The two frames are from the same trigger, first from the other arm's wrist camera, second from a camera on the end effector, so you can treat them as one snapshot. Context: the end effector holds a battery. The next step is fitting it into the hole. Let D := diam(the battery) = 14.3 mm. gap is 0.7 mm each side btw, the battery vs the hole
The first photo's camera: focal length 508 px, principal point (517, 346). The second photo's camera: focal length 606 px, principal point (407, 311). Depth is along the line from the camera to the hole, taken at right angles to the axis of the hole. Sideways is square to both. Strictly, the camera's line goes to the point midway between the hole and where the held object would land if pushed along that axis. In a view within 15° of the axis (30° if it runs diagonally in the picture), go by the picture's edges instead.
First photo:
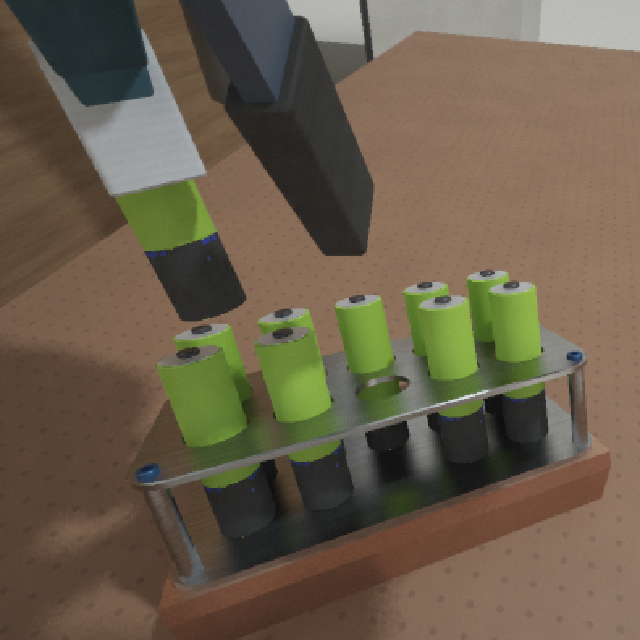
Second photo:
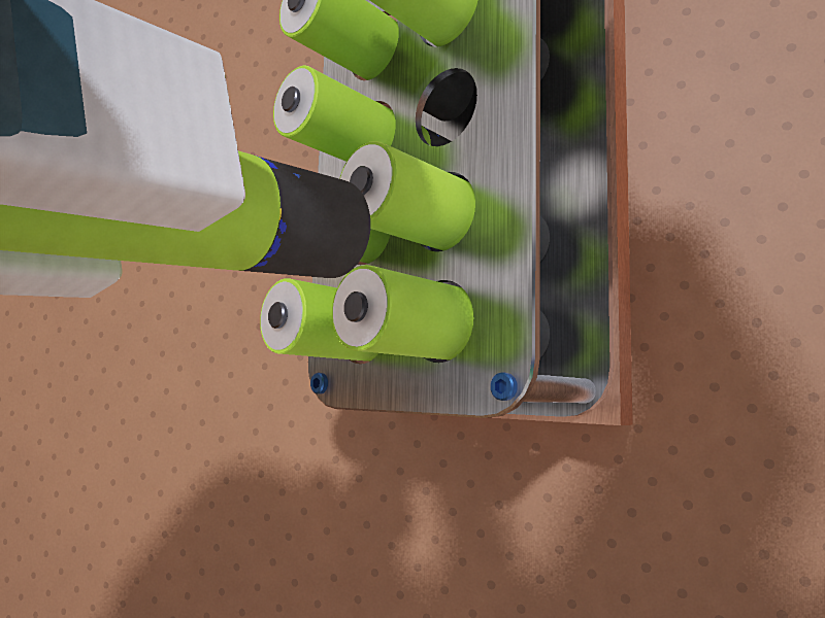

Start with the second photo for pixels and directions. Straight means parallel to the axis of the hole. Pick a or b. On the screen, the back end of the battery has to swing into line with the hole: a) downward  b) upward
b

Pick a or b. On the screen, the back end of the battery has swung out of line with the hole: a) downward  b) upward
a
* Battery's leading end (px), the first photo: (214, 308)
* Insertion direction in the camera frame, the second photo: [0.67, 0.12, 0.73]
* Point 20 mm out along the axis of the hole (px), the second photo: (372, 65)
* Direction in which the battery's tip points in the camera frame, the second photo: [0.60, 0.02, 0.80]
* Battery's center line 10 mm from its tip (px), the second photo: (282, 219)

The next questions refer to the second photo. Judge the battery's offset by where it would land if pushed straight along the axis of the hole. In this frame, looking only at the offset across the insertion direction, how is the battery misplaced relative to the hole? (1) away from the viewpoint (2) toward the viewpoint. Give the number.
2

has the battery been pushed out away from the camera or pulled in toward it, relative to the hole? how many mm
pulled in toward the camera, 22.3 mm
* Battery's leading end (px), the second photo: (335, 229)
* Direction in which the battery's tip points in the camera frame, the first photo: [0.17, 0.87, 0.47]
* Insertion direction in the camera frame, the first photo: [0.10, 0.93, 0.36]
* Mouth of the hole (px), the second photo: (444, 107)
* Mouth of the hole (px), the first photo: (382, 387)
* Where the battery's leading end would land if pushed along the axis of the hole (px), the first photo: (255, 430)
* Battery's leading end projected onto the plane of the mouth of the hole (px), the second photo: (468, 267)
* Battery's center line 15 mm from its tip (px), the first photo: (184, 246)
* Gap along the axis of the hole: 32.3 mm

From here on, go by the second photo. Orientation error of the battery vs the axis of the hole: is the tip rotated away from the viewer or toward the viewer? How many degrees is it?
8 degrees away

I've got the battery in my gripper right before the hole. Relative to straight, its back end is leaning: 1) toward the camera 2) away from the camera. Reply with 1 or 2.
1

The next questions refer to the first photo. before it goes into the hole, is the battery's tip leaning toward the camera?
no

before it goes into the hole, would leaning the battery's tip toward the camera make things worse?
no
